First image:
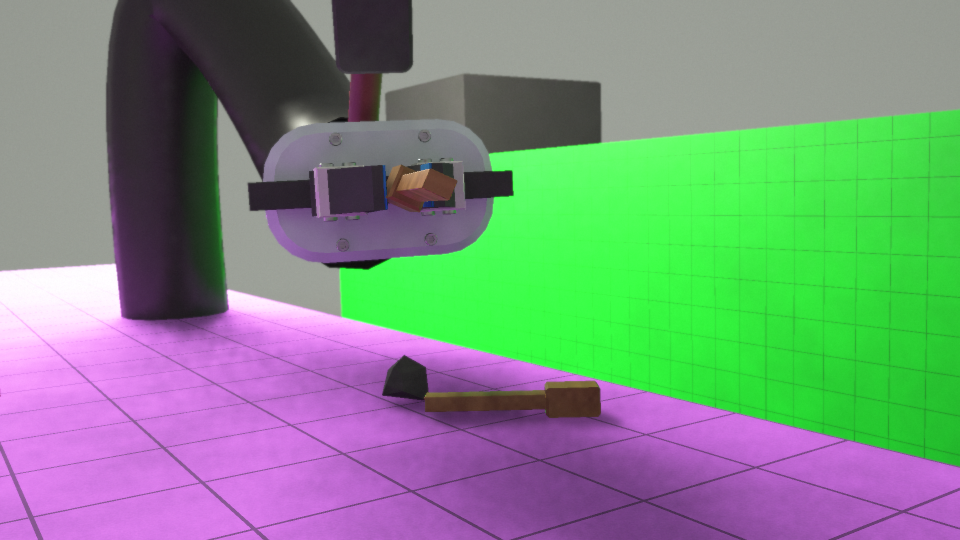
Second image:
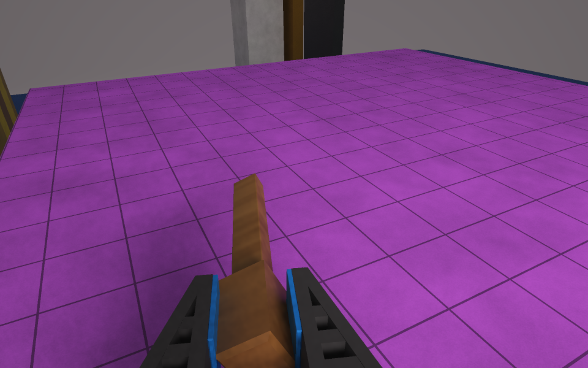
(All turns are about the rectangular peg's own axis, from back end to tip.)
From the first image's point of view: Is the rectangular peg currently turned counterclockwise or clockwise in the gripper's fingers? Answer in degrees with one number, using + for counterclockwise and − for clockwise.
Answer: -27
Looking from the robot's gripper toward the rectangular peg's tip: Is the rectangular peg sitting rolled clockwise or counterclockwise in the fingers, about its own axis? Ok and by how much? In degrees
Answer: counterclockwise, 27 deg
